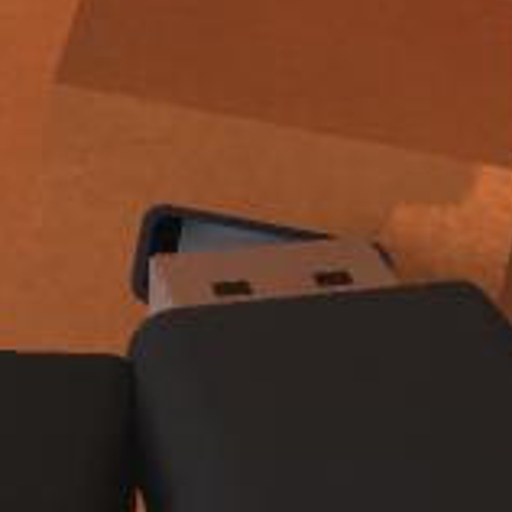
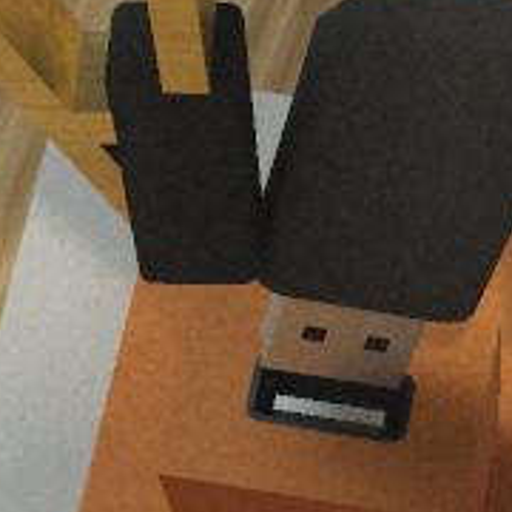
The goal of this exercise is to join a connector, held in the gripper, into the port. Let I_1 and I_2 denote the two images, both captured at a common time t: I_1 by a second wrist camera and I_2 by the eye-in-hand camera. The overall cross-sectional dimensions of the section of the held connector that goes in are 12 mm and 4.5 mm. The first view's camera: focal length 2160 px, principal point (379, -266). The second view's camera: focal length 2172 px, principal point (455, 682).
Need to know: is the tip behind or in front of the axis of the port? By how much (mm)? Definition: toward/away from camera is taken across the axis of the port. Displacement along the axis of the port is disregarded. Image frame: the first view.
In front, 1.9 mm

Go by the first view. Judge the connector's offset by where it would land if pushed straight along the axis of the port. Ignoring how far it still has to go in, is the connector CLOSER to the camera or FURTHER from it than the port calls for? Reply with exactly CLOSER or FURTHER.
CLOSER

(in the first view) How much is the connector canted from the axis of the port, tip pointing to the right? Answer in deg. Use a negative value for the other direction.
-15

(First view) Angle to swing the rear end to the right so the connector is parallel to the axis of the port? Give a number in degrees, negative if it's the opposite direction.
-15

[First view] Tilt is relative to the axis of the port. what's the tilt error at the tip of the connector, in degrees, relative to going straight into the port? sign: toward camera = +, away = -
-14°

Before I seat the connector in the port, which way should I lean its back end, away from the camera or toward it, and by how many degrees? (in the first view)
Away from the camera, by 14 degrees.

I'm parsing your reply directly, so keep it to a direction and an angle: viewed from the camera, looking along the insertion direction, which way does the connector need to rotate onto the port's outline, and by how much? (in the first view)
clockwise 9°

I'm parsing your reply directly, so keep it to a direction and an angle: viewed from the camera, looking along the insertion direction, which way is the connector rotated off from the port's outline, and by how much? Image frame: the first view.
counterclockwise 9°
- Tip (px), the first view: (258, 284)
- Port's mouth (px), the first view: (261, 274)
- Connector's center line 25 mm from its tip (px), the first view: (383, 503)
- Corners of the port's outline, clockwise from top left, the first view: (155, 212), (383, 255), (364, 334), (140, 292)
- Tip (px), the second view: (330, 358)
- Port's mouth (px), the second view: (330, 397)
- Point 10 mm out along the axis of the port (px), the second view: (322, 346)
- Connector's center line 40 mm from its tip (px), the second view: (461, 14)
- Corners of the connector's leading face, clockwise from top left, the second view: (261, 325), (398, 348), (398, 390), (259, 368)
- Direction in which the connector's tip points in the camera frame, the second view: [-0.28, 0.47, 0.84]
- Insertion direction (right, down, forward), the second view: [0.01, 0.29, 0.96]
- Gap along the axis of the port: 3.7 mm
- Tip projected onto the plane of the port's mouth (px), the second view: (332, 376)
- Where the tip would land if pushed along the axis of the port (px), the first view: (264, 245)

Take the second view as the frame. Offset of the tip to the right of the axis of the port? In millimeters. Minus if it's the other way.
0.5

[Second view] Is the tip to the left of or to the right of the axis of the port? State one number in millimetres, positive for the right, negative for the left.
0.5
